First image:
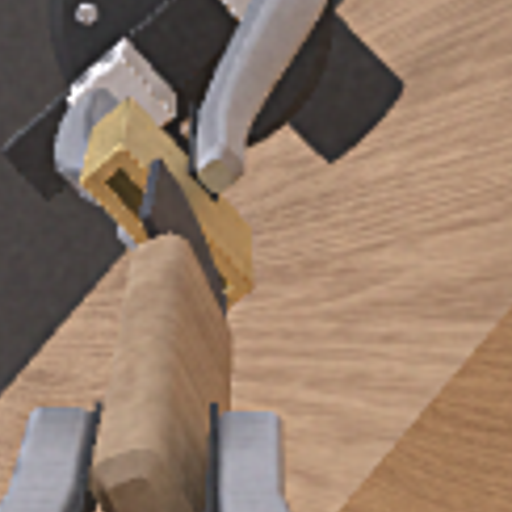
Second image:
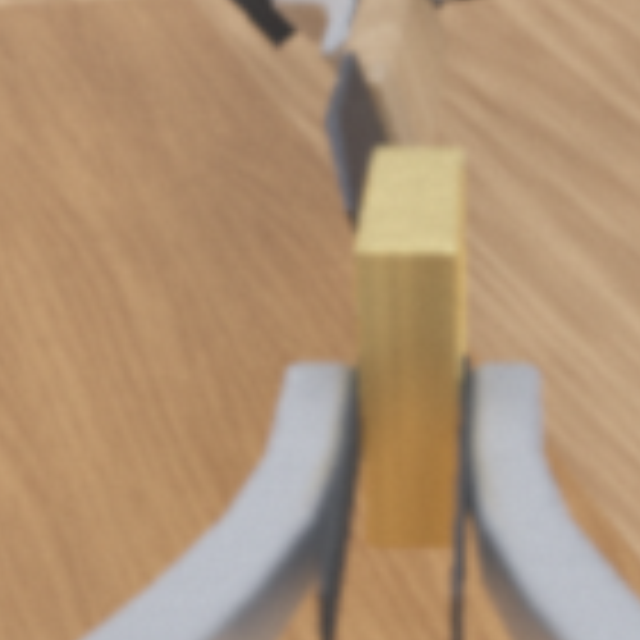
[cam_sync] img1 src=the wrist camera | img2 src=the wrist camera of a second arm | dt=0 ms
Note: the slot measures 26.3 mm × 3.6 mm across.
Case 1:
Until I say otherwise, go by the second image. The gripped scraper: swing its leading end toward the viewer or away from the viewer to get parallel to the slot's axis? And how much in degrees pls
Toward, 1°
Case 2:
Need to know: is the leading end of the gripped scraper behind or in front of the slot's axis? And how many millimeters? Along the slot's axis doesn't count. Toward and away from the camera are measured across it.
In front, 1 mm
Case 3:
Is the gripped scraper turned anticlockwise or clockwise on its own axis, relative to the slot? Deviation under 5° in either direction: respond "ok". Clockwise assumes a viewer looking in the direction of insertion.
Clockwise
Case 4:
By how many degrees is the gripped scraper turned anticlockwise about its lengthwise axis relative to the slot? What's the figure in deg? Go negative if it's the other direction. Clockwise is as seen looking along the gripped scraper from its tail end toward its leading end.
-17
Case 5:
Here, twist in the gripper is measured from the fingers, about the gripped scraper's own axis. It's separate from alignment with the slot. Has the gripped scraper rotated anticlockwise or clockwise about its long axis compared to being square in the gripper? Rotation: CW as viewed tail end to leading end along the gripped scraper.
Anticlockwise
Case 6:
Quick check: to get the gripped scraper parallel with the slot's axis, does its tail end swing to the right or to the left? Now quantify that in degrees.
0°
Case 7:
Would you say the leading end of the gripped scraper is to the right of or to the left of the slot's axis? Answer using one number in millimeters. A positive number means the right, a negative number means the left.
-8
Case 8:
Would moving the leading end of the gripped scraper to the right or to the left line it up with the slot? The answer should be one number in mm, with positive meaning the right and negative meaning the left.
+8
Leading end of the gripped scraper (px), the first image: (191, 213)
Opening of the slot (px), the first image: (168, 235)
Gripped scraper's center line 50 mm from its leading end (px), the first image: (177, 351)
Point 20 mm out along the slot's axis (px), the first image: (164, 285)
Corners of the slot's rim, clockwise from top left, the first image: (103, 183), (120, 169), (230, 286), (214, 299)
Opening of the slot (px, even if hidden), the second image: (422, 287)
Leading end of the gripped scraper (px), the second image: (360, 240)
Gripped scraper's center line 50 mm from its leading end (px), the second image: (391, 92)
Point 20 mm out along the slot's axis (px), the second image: (429, 217)
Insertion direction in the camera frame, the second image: [0.00, 0.46, -0.89]
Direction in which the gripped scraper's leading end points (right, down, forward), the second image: [-0.01, 0.48, -0.88]
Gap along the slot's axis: 7 mm
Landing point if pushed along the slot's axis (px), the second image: (355, 267)
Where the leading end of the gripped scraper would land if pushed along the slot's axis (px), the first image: (192, 197)
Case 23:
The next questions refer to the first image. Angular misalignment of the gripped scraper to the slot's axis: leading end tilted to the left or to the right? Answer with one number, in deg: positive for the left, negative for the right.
-1
